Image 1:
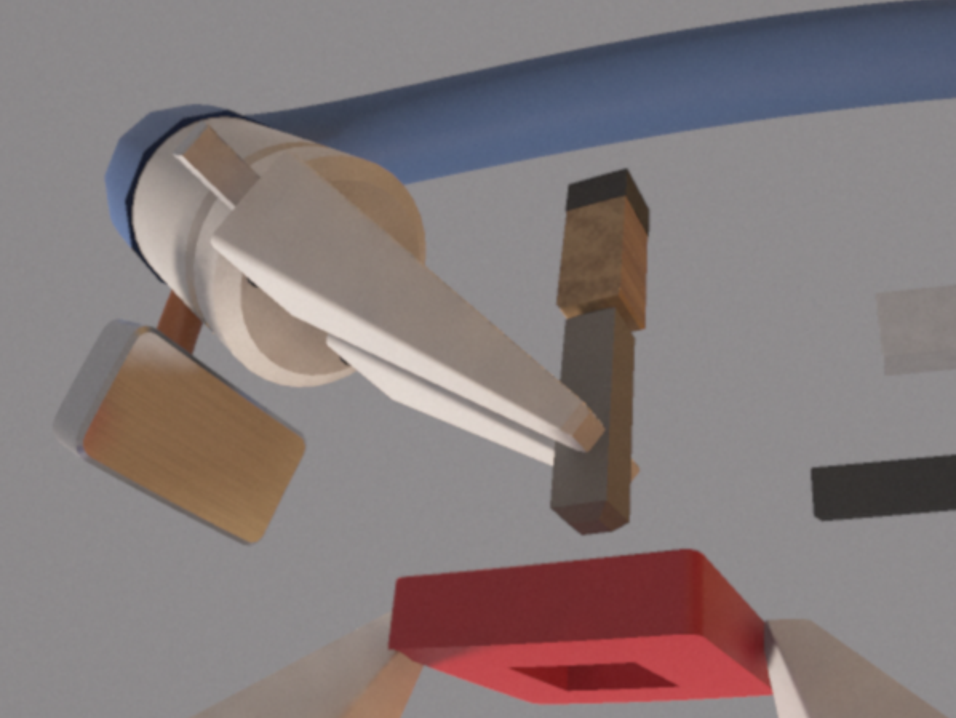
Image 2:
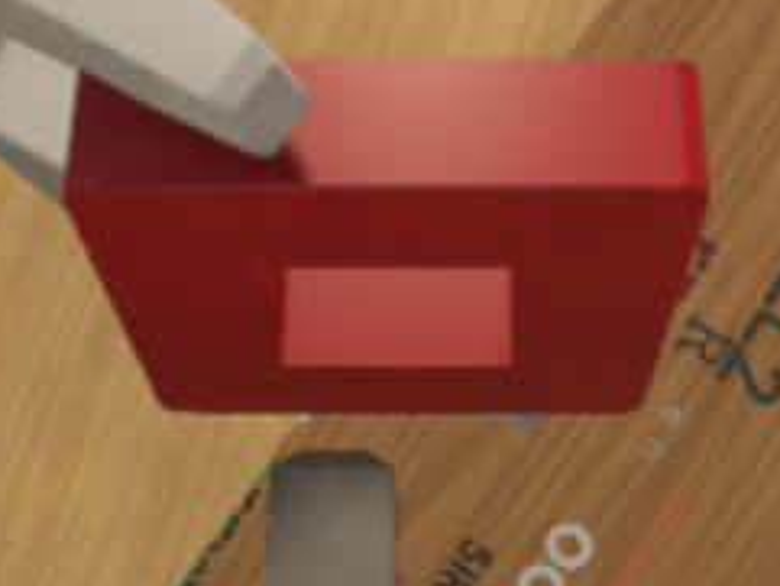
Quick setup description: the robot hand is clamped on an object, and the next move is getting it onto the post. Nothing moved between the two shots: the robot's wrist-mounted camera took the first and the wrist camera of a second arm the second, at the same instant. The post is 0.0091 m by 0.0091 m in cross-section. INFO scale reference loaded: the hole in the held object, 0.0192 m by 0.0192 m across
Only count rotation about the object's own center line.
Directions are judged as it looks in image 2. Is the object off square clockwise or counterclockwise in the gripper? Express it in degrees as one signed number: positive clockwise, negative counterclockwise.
+20.4

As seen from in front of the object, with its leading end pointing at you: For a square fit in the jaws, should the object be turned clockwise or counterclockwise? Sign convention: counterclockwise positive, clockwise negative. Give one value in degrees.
+20.4

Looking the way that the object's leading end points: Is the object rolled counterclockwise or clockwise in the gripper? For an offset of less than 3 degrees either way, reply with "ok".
Counterclockwise

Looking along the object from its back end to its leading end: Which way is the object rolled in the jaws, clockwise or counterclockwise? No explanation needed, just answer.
Counterclockwise
